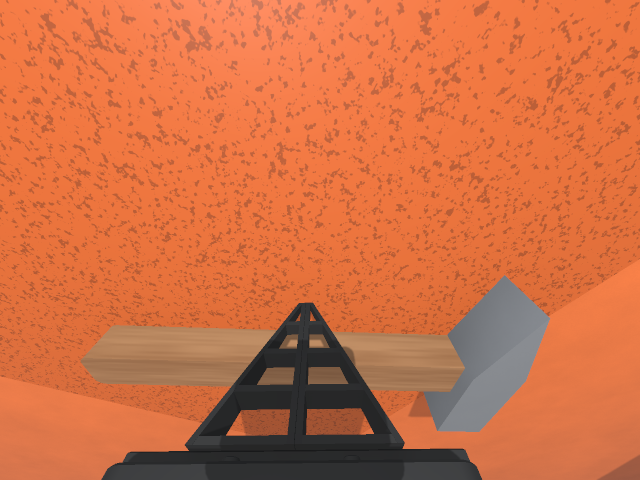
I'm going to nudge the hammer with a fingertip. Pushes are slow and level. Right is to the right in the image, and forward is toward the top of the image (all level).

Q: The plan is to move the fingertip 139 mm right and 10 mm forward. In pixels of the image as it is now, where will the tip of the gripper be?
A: (559, 291)

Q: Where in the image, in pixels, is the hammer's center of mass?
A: (450, 371)

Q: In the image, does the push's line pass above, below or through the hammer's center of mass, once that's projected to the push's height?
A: Above it

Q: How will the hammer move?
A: It slides, and turns clockwise by about 25° (seen from above).

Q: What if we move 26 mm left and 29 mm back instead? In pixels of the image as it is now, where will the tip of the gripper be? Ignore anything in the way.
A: (266, 338)
